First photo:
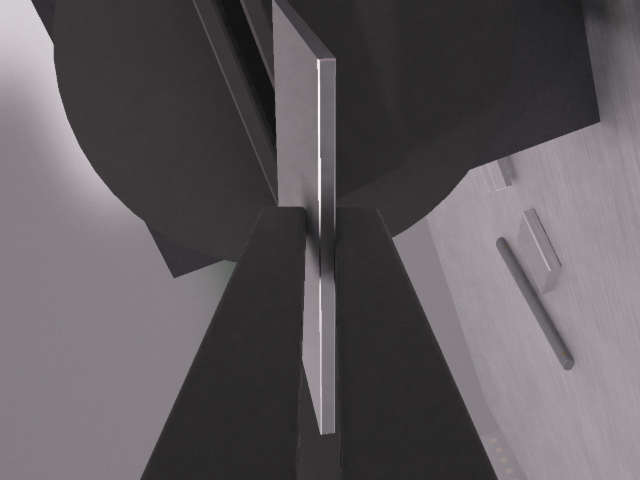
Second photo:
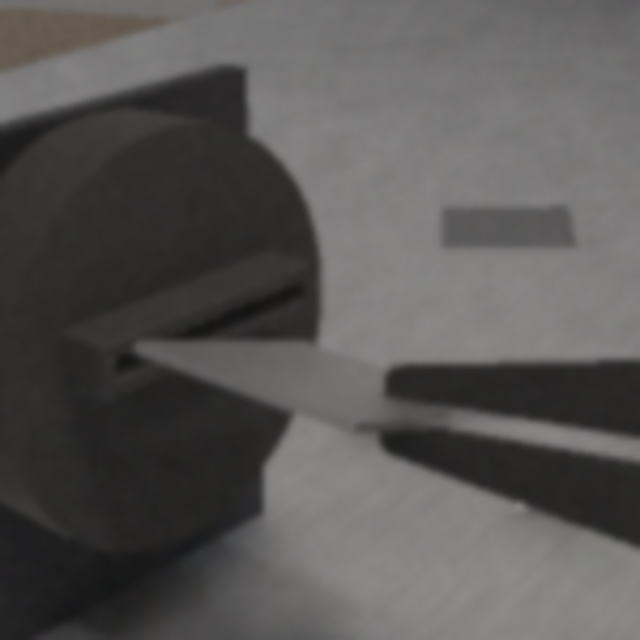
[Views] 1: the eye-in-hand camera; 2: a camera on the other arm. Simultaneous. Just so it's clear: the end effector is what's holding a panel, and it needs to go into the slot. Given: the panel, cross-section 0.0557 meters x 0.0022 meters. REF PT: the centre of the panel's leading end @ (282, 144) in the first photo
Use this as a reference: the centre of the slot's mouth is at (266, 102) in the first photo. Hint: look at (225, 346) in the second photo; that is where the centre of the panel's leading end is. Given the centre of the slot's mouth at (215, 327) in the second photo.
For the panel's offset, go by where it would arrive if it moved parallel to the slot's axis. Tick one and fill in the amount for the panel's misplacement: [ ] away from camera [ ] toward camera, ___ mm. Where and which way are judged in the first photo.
Away from camera, 6 mm
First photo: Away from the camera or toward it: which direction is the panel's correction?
Toward the camera.
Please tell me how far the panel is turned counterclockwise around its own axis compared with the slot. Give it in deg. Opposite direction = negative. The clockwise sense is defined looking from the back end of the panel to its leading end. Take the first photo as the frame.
-19
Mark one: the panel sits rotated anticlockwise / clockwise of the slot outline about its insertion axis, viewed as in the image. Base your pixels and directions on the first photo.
clockwise
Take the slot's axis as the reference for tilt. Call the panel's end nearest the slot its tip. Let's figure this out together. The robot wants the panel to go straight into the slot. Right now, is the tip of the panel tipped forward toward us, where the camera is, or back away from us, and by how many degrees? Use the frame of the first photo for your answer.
Back away from us, 2 degrees.
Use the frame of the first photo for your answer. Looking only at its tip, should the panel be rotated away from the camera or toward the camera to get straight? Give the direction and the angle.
Toward the camera, 2°
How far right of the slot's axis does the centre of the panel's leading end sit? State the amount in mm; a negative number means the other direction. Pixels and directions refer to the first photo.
1
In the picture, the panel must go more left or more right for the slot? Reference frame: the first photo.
More left
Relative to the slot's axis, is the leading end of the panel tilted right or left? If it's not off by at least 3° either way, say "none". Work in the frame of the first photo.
none
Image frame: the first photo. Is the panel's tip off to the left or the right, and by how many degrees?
The left, 2°
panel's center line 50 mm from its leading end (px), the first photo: (322, 254)
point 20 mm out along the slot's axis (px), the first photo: (274, 135)
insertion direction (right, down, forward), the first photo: [-0.13, -0.46, 0.88]
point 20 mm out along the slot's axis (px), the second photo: (284, 349)
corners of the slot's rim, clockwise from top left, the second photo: (116, 359), (303, 281), (304, 299), (118, 379)
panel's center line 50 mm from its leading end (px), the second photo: (421, 415)
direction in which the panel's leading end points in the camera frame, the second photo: [-0.71, -0.25, 0.66]
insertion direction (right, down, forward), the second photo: [-0.69, -0.23, 0.69]
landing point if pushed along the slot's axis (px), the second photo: (195, 337)
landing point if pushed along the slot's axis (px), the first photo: (278, 129)
